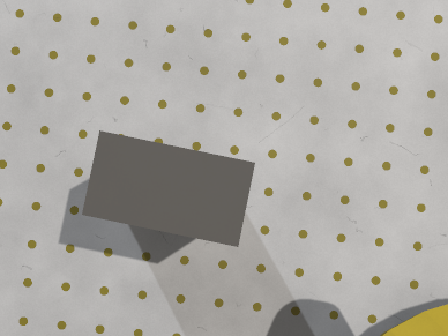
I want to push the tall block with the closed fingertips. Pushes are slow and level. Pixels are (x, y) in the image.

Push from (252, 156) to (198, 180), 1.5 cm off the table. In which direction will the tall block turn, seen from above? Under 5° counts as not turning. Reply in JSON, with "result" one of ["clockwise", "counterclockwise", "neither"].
{"result": "clockwise"}
